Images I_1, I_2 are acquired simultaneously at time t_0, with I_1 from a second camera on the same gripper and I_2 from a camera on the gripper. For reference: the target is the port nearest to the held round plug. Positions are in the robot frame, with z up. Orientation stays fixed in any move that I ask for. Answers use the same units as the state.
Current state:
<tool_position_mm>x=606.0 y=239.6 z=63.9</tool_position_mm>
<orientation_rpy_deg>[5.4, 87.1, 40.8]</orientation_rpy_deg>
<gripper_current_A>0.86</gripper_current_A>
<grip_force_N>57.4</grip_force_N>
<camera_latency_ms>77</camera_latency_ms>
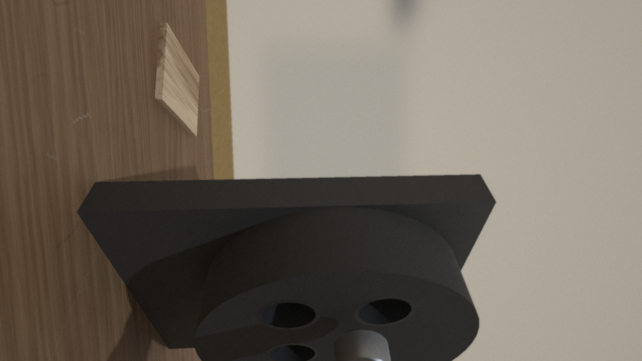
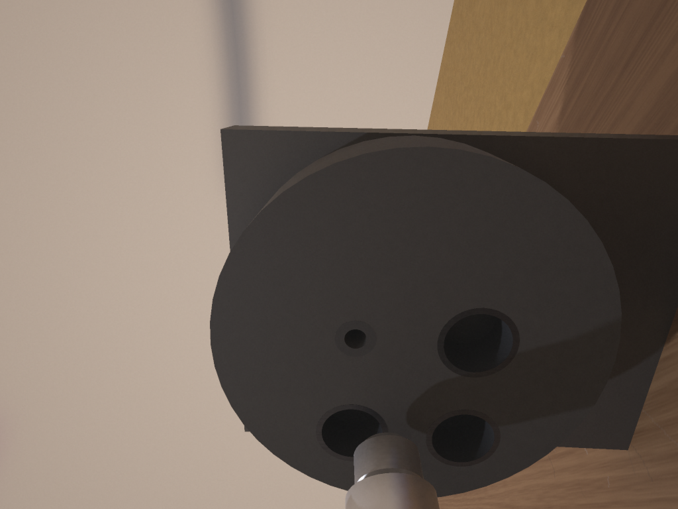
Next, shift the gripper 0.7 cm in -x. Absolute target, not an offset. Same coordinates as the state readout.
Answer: x=599.0 y=239.6 z=63.9
